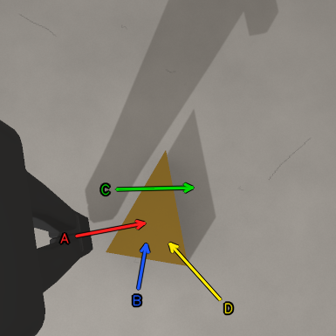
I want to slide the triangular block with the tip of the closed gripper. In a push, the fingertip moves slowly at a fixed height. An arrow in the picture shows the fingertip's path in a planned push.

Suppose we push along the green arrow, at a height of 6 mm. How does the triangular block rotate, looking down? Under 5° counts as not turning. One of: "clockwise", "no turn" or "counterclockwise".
clockwise
